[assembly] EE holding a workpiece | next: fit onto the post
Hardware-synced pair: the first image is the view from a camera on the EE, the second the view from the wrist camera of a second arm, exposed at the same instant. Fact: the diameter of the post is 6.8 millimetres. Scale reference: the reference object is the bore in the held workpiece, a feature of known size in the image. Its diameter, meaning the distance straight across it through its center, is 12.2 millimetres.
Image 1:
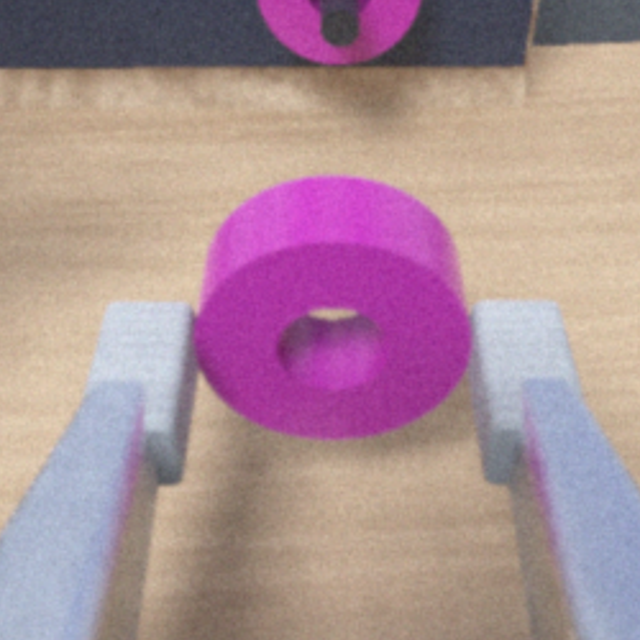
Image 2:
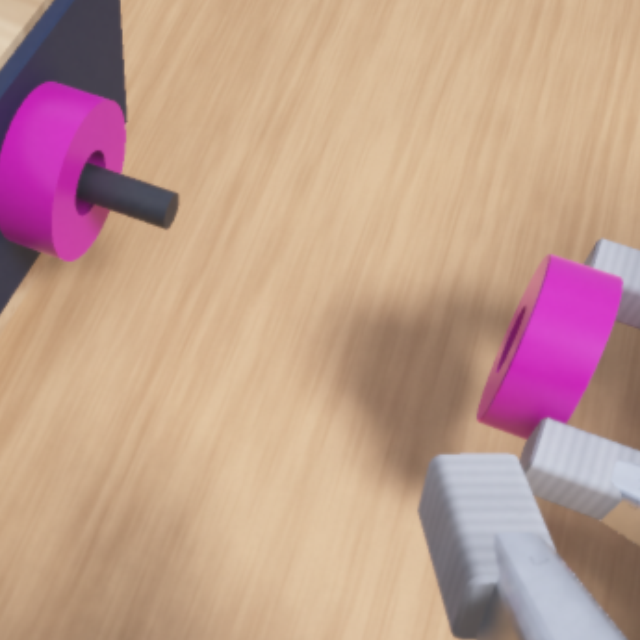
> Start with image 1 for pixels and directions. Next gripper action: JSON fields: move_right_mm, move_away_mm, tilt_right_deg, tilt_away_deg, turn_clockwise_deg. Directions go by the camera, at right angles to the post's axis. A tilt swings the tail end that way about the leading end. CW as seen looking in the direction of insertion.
{"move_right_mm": 1.3, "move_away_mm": -0.9, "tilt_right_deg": 0, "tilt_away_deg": 0, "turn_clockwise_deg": 0}
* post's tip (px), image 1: [340, 29]
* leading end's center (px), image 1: [332, 280]
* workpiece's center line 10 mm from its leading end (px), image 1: [333, 339]
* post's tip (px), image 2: [171, 211]
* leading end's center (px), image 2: [511, 339]
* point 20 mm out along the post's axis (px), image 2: [274, 246]
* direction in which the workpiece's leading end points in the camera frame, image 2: [-0.91, -0.36, 0.19]
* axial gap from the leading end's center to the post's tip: 64 mm
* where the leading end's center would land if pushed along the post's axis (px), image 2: [168, 220]
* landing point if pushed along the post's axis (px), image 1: [332, 34]
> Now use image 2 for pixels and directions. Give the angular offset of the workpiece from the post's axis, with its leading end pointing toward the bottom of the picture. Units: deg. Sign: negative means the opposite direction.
0
